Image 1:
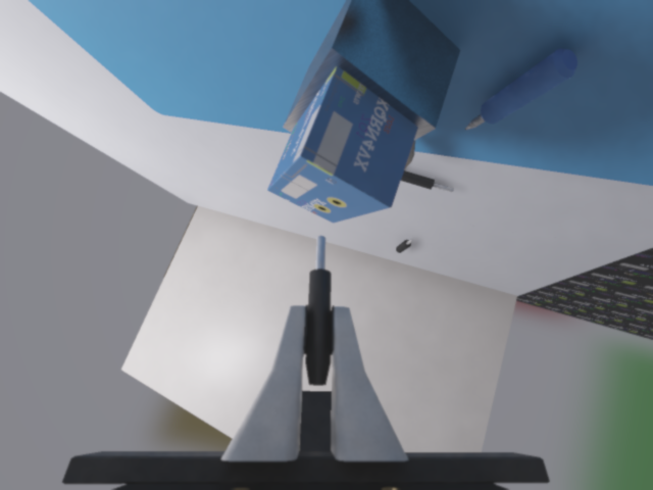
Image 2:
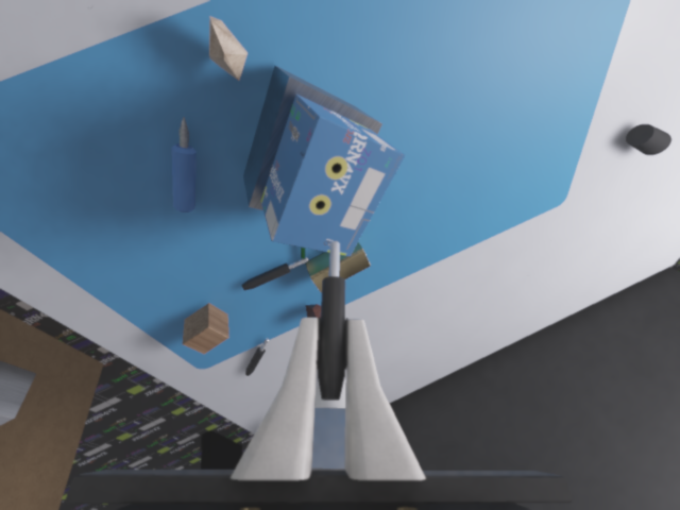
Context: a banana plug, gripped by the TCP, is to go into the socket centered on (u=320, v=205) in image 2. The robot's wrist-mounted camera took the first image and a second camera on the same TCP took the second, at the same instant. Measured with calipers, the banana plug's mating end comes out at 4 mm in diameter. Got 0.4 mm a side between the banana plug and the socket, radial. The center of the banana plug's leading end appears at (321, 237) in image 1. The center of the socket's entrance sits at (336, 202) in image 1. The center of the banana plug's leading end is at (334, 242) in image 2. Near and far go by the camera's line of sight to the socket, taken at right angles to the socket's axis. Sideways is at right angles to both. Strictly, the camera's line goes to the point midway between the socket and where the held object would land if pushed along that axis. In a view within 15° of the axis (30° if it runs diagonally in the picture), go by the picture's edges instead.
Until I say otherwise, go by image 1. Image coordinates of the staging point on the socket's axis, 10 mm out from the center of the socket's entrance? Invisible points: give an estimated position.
(329, 221)
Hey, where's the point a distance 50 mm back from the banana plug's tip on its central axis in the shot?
(318, 354)
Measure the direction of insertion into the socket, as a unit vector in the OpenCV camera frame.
[0.34, -0.92, 0.18]
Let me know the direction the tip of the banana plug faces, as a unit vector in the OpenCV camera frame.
[0.01, -0.86, 0.50]
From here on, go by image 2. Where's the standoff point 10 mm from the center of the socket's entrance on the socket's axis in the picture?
(326, 216)
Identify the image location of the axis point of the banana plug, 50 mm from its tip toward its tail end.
(331, 367)
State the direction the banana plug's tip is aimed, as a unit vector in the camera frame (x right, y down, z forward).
[0.01, -0.86, 0.50]
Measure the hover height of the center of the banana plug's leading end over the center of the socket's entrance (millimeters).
20.2 mm
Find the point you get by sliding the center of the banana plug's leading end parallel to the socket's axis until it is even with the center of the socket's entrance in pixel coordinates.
(321, 218)
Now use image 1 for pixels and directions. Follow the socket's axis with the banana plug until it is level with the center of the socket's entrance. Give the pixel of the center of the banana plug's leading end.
(336, 196)
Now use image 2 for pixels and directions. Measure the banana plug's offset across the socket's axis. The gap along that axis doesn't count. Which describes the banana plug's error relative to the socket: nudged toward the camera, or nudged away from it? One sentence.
It's nudged away from the camera.
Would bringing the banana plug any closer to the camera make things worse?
No
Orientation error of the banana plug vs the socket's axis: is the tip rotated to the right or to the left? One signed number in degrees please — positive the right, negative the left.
+25
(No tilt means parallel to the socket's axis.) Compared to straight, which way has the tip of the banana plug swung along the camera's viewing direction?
Toward the camera
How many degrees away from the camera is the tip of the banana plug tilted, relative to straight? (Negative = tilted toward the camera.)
-12°
